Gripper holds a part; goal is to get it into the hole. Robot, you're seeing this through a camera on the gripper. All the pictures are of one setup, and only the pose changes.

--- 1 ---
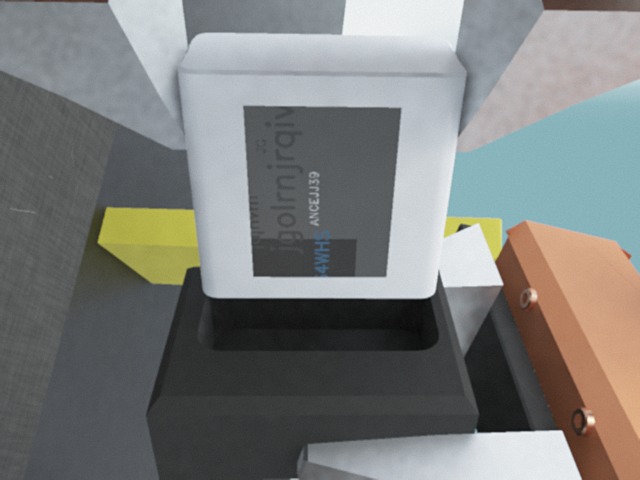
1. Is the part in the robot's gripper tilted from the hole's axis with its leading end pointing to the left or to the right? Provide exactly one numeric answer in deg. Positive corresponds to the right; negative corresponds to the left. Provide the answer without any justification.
0.0

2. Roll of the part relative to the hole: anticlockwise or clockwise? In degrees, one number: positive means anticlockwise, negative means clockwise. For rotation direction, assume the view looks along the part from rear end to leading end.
0.0

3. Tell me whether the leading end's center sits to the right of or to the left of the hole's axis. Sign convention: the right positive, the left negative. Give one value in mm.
0.0

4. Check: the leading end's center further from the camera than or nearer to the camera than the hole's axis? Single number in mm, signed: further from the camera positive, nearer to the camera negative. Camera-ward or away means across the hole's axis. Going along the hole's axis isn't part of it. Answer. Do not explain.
0.0

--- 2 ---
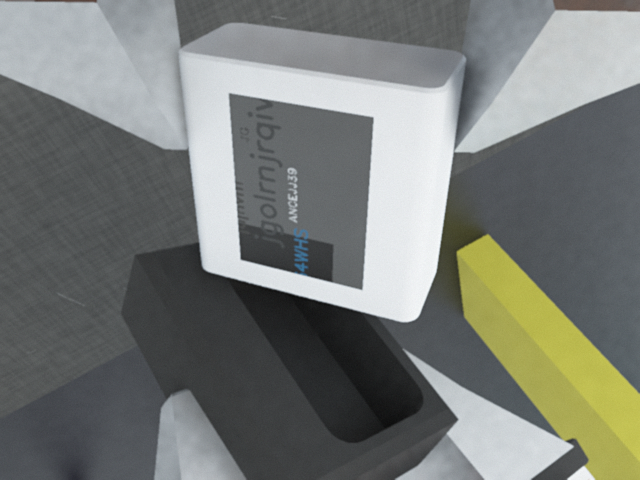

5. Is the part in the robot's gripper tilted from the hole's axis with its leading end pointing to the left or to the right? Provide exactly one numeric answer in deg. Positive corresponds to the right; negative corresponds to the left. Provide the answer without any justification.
+20.4

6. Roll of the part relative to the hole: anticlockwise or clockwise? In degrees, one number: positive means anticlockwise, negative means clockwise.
+31.8

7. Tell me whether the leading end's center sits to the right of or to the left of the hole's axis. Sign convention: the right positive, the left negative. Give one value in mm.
-5.2

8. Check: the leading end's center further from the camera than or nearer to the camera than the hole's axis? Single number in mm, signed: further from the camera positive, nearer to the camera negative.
+4.8
